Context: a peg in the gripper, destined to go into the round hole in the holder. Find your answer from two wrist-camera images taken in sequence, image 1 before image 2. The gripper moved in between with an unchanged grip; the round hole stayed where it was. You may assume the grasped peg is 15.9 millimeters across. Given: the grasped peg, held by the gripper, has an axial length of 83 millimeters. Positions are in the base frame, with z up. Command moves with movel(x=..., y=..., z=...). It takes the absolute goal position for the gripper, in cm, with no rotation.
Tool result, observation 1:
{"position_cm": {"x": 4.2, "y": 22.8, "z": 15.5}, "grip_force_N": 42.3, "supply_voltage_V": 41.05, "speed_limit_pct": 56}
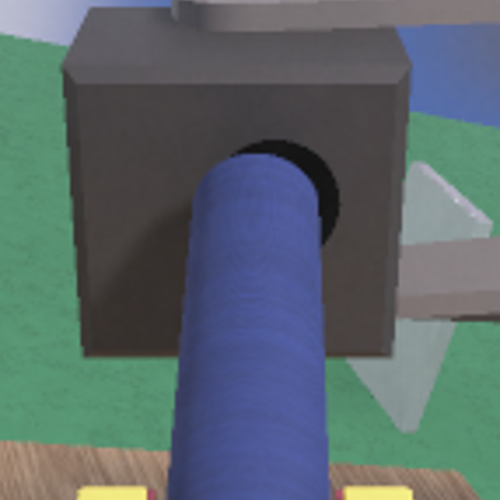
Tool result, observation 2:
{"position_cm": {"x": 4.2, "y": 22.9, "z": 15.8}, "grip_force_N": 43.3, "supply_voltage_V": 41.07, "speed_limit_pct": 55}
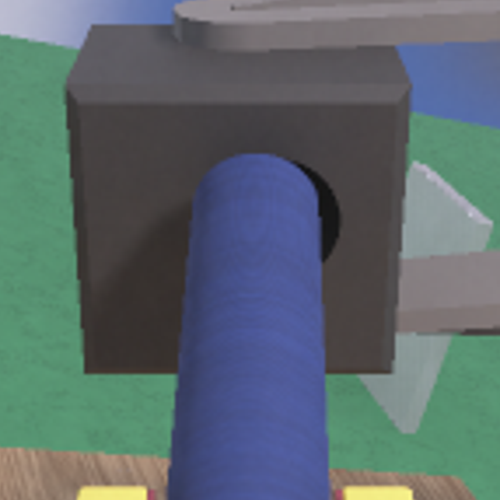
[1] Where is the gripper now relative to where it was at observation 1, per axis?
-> {"x": 0.0, "y": 0.1, "z": 0.3}
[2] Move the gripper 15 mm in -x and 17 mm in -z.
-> movel(x=2.7, y=22.9, z=14.1)
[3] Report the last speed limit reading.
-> 55%
